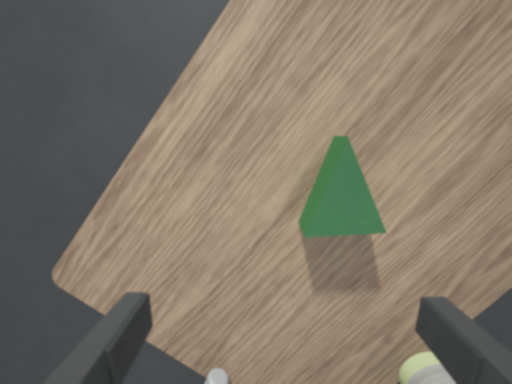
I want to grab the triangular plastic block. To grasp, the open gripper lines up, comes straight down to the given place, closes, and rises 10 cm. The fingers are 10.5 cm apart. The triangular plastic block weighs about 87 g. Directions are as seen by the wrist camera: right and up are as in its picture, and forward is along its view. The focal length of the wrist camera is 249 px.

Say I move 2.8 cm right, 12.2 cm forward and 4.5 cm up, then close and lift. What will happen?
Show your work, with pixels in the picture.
Open fingertips: (240, 193) and (359, 194)
Their height above the table: 1.3 cm
Way in: a finger hits the triangular plastic block at (371, 195).
Answer: A finger hits the triangular plastic block on the way in.
